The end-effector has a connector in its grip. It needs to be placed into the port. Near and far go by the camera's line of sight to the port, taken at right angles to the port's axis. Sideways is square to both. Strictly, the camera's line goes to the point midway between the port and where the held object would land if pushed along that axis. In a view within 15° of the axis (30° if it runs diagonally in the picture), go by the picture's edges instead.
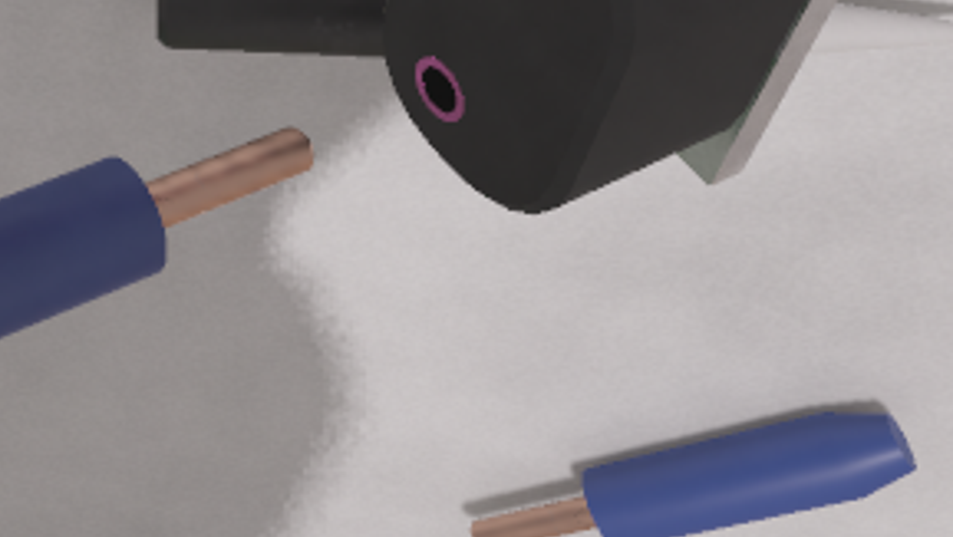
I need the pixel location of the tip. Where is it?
(303, 146)
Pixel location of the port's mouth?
(439, 89)
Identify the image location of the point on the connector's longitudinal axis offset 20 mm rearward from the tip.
(111, 222)
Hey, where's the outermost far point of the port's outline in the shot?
(427, 94)
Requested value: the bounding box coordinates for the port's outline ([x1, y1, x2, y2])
[422, 66, 457, 112]
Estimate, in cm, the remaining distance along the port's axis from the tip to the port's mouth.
1.3 cm
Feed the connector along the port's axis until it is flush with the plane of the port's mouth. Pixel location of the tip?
(417, 98)
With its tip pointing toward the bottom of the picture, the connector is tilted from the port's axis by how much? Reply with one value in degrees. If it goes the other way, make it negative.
0.8
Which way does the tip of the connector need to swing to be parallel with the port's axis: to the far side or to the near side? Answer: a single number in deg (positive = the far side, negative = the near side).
-1.3
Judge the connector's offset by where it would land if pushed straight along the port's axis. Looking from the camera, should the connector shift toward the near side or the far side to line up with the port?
Near side
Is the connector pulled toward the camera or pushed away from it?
pushed
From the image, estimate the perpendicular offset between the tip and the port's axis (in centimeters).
0.4
